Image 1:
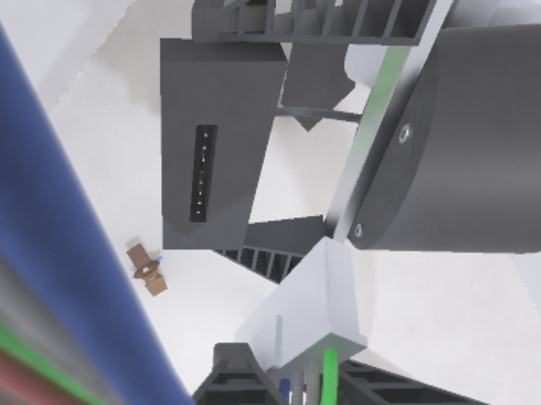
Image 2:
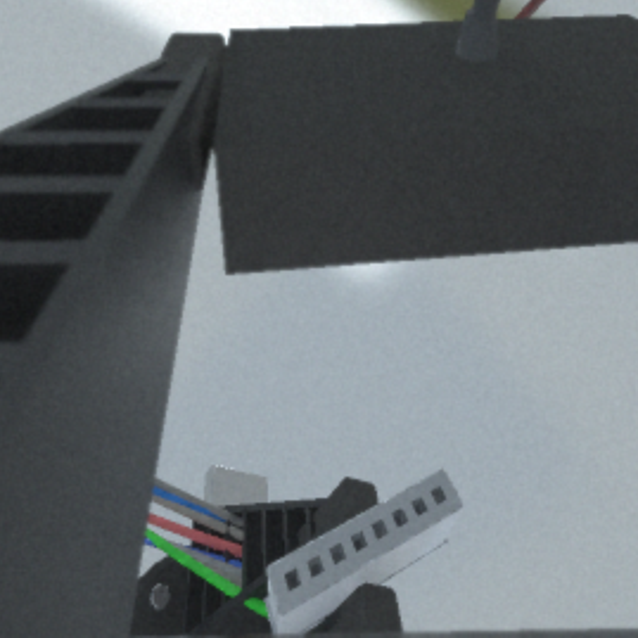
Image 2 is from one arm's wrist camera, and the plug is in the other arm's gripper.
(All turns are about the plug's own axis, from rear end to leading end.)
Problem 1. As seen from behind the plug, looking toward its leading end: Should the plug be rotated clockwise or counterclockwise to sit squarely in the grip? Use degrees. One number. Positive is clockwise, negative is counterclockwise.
-18
